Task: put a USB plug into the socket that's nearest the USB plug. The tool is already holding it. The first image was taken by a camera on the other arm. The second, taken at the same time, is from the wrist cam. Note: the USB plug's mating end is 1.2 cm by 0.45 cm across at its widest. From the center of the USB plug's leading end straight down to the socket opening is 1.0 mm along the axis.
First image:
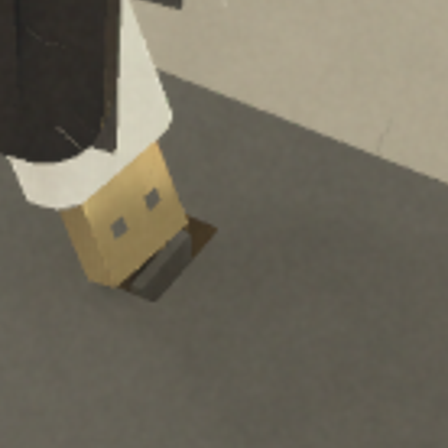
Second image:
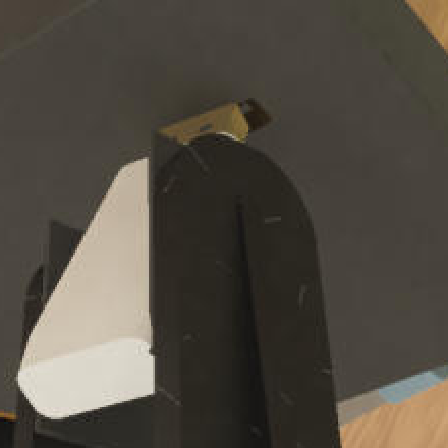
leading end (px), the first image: (138, 252)
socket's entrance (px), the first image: (167, 256)
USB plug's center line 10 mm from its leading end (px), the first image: (107, 176)
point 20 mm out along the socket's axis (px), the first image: (153, 117)
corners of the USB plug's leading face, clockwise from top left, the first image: (87, 281), (161, 216), (189, 223), (115, 289)
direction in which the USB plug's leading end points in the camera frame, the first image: [0.31, 0.71, 0.63]
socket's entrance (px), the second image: (225, 128)
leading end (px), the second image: (204, 128)
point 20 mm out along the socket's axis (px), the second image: (221, 238)
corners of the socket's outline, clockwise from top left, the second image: (177, 136), (252, 97), (274, 120), (200, 157)
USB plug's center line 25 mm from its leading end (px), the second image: (160, 225)
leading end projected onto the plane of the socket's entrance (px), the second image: (204, 123)
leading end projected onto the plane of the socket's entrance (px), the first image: (139, 259)

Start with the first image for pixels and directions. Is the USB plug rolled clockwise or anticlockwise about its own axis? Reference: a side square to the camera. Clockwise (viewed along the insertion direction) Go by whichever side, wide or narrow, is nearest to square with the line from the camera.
anticlockwise

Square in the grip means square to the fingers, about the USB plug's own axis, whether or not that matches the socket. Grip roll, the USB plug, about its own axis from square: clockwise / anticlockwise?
clockwise

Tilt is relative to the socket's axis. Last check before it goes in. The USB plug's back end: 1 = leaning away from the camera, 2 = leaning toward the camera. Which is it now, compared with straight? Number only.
1

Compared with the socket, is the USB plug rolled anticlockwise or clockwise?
clockwise

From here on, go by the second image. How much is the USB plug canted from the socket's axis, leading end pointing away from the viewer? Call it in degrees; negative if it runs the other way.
16

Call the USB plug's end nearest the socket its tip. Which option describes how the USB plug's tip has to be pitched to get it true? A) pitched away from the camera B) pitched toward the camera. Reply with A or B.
B
